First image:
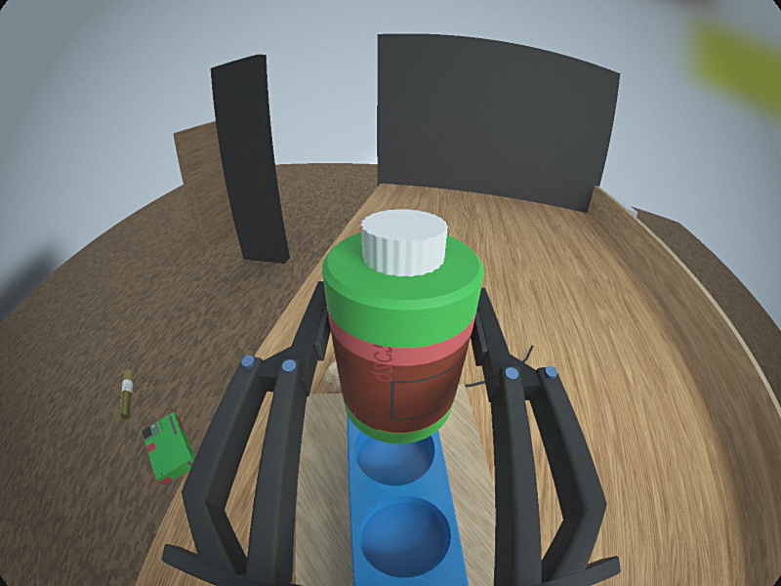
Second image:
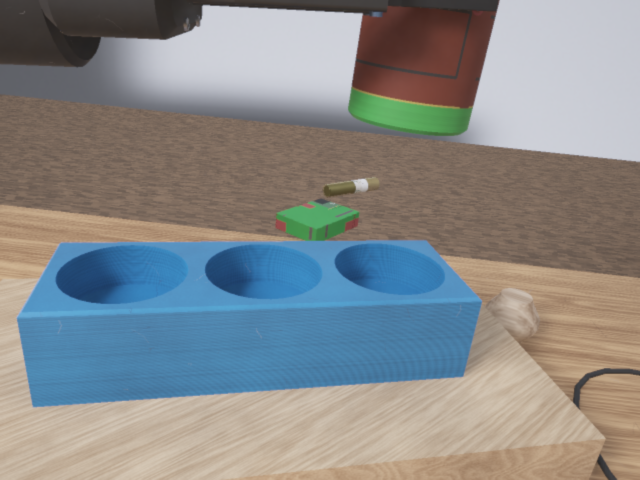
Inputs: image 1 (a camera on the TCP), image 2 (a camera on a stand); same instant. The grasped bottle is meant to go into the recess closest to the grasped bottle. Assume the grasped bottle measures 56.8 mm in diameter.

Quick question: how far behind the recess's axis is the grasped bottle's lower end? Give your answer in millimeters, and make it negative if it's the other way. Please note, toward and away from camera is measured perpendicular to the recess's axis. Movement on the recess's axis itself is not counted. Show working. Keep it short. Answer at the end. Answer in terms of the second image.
The second image: lower end at (406, 122), recess at (389, 266)
The first image: lower end at (398, 397), recess at (394, 448)
Let g be the gap along the axis, d the offset away from the second image's camera, and s the offset to the right in the second image
s ≈ -3.0 mm
In the second image it looks 68.8 mm out along the axis: 0.9 g + 0.44 d = 68.8
In the first image it looks 0.2 mm across the axis (right is positive): -0.97 d + 0.23 s = 0.2
Solving: g = 76.9 mm, d = -0.9 mm
Answer: -0.9
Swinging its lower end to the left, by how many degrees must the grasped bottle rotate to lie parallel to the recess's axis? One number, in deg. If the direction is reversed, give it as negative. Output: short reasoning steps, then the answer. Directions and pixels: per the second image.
Lower end at (406, 122)
30 mm back along its center line: (419, 55)
If it were straight, that would be at (416, 55)
The difference has a component of 3.0 px to the right
At about 2.24 px/mm, that's 3.0 / 2.24 = 1.3 mm
Its top leans asin(1.3 / 30) = 2° that way, so its lower end points to the left
Answer: -2
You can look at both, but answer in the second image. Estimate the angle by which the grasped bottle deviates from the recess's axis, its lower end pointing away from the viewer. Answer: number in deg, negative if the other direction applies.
-1
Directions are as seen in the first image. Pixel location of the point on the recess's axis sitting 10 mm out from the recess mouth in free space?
(395, 443)
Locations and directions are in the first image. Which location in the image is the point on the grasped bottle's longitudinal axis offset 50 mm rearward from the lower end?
(401, 326)
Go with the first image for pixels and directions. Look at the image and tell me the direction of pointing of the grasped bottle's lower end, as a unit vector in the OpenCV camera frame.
[0.00, 0.82, 0.57]
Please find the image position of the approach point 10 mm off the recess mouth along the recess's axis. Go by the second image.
(392, 249)
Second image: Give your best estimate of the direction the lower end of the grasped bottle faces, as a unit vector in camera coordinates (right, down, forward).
[-0.14, 0.91, 0.39]
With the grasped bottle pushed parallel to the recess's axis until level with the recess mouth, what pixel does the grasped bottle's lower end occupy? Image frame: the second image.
(383, 266)
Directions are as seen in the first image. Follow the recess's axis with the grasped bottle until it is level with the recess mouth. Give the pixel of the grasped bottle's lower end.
(394, 452)
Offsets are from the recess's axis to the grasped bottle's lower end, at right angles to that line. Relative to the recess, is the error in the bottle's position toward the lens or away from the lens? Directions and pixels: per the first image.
Toward the lens
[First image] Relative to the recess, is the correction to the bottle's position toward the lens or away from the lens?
Away from the lens
